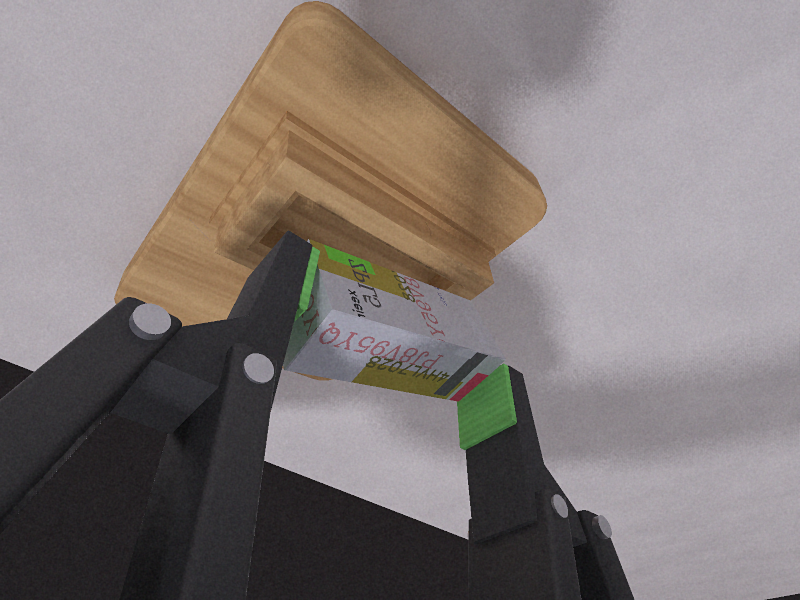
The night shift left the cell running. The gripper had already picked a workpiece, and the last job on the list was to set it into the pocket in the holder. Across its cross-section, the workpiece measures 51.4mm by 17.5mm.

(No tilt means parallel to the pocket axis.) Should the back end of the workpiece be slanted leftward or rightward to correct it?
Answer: It should be slanted leftward.
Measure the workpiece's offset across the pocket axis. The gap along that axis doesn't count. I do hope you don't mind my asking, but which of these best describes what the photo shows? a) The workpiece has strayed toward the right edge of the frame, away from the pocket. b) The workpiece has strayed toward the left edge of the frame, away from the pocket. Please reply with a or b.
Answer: a
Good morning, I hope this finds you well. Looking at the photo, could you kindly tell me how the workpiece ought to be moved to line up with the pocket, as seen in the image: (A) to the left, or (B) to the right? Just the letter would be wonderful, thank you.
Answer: A
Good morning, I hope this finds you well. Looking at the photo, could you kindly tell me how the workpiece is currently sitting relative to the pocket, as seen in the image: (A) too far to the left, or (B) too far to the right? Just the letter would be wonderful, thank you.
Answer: B
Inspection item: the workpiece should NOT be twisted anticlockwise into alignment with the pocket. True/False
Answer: True
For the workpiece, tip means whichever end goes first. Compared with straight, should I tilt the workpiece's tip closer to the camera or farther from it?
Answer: Closer to the camera.
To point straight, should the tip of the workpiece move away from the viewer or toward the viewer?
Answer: toward
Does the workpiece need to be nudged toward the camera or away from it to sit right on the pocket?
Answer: Away from it
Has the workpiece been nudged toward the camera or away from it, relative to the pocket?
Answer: Toward it
